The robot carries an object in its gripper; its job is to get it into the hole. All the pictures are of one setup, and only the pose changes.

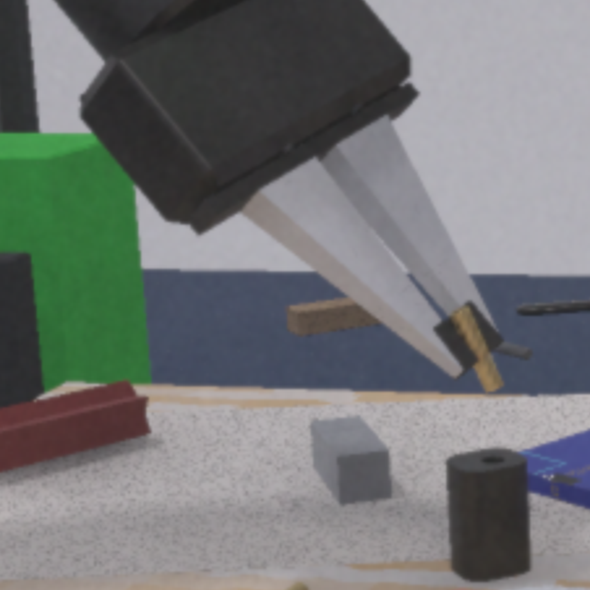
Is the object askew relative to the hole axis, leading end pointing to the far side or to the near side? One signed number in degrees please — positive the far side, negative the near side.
+1.6
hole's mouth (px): (493, 459)
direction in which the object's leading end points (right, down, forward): [0.39, 0.89, 0.25]

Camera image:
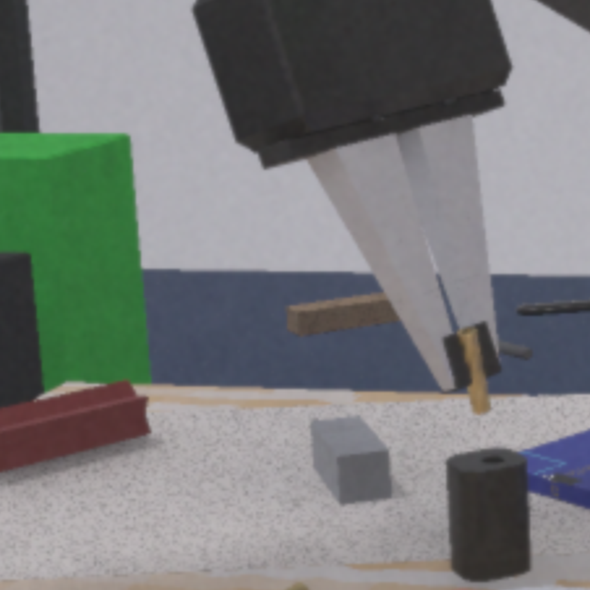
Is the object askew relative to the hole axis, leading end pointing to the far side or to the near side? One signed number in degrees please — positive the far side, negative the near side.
+9.2
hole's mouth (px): (493, 459)
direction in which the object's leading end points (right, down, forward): [0.16, 0.91, 0.37]
